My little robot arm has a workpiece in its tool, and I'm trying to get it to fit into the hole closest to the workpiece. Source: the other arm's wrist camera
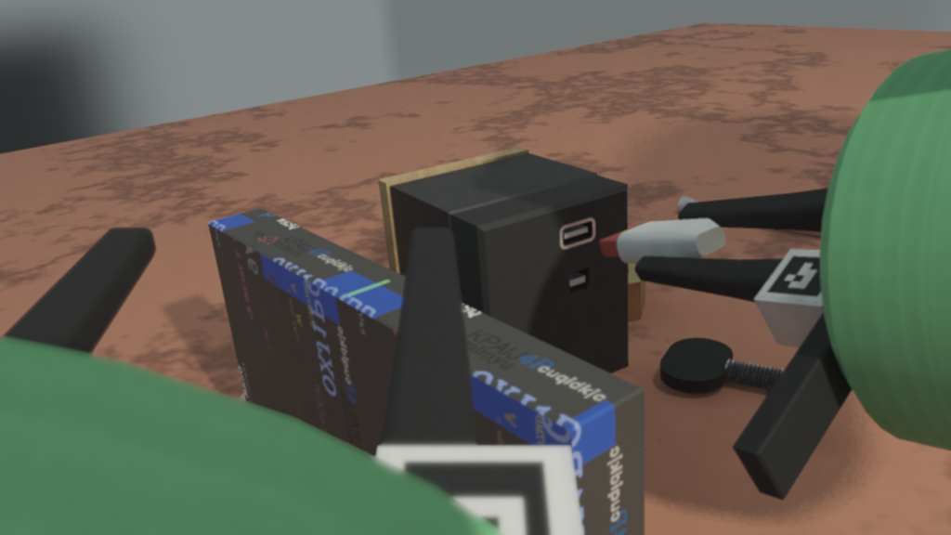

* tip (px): x=615, y=243
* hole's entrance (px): x=577, y=233
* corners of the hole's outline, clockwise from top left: x=562, y=229, x=592, y=220, x=592, y=237, x=562, y=246
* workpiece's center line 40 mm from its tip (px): x=707, y=240
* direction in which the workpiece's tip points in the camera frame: [-0.46, -0.01, 0.89]
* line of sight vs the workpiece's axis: 38 degrees
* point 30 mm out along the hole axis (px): x=642, y=259
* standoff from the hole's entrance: 11.7 mm
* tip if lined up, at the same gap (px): x=601, y=242
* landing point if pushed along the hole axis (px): x=591, y=233
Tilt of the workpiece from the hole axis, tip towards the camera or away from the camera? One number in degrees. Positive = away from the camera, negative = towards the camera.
10
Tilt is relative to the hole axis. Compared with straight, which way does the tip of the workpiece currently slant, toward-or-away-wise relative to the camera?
Away from the camera
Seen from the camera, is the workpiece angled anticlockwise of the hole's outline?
Yes
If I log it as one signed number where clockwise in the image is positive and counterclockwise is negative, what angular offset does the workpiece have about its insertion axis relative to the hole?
-4°
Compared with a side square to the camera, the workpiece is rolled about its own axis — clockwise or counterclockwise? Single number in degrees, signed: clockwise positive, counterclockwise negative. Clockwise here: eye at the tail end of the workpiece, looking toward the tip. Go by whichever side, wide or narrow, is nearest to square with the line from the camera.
-17
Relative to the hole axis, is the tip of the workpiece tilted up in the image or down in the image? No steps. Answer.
down
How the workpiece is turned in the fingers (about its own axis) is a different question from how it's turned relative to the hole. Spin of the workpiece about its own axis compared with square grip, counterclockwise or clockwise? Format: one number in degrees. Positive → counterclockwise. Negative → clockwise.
-23
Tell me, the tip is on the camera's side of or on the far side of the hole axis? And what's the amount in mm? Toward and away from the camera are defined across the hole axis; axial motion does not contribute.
far side, 5.5 mm
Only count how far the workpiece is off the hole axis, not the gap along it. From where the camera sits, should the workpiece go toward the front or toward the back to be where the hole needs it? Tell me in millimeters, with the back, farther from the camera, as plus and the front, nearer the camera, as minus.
-5.5 mm
